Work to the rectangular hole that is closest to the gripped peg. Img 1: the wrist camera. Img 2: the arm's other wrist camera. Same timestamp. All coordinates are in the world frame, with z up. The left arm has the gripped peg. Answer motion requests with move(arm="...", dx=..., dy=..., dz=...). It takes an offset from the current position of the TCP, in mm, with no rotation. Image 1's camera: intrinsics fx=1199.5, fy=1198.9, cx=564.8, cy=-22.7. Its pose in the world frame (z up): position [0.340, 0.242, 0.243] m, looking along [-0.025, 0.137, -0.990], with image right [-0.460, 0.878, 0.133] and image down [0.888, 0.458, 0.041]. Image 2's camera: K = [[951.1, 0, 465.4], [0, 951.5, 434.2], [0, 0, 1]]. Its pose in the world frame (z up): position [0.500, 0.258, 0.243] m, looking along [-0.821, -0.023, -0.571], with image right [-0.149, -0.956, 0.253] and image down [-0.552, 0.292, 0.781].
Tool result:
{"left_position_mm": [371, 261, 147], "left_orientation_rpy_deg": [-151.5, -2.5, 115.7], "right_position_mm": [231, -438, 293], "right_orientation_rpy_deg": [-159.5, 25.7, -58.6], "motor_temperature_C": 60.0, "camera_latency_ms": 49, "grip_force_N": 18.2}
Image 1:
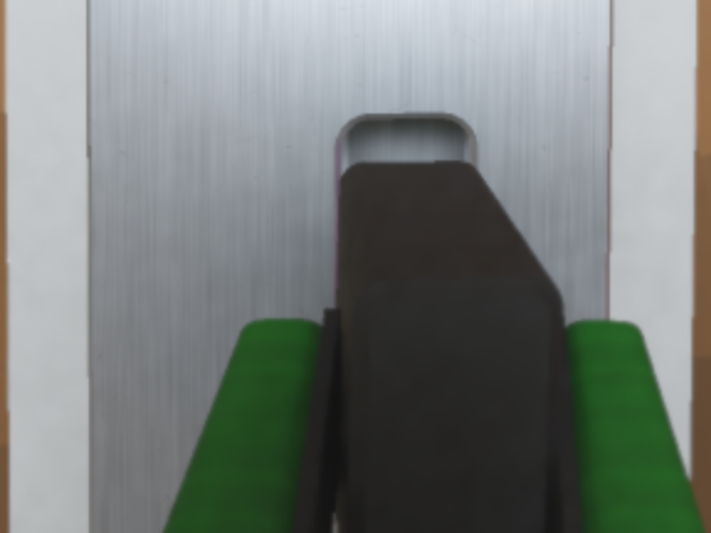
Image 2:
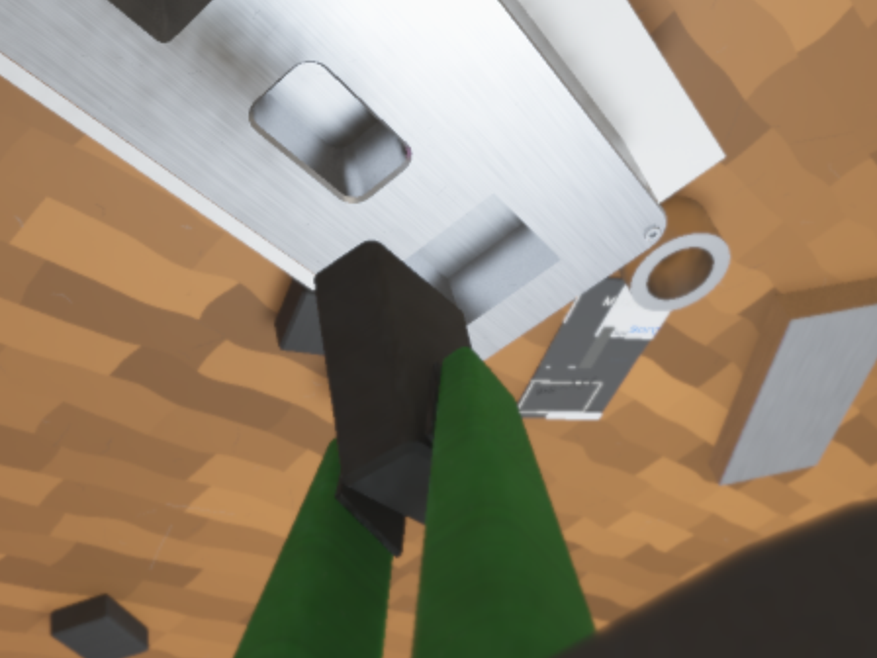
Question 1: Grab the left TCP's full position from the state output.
[371, 261, 147]
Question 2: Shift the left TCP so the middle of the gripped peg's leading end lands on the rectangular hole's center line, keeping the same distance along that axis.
move(arm="left", dx=4, dy=2, dz=0)
